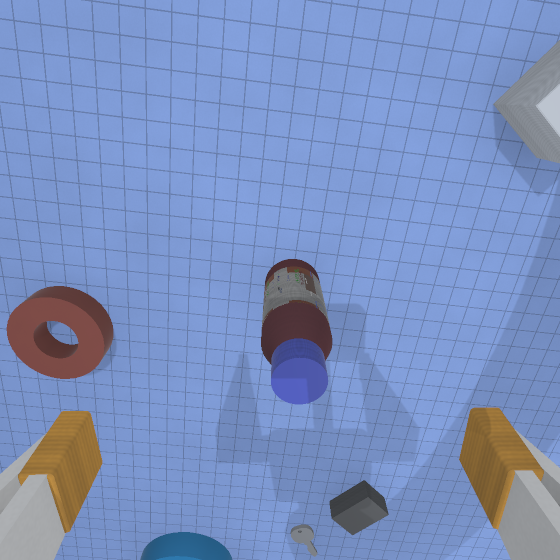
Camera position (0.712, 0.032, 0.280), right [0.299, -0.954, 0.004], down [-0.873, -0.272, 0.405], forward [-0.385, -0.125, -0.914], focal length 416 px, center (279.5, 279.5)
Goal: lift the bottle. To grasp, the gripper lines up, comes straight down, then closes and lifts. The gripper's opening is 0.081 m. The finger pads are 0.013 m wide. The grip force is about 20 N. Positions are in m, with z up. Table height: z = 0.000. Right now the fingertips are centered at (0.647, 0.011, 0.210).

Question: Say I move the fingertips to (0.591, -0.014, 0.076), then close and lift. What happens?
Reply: It's held firmly, and lifts cleanly.

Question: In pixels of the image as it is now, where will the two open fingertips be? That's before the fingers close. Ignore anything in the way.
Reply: (221, 342) and (362, 341)

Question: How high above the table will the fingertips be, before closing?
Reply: 0.076 m

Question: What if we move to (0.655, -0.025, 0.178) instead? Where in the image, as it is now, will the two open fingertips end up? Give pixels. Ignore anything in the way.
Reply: (268, 364) and (543, 361)

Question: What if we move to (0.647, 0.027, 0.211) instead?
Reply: (19, 423) and (397, 420)

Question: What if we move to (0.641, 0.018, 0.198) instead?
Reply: (85, 414) and (409, 412)

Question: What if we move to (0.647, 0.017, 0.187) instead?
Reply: (110, 369) and (411, 366)
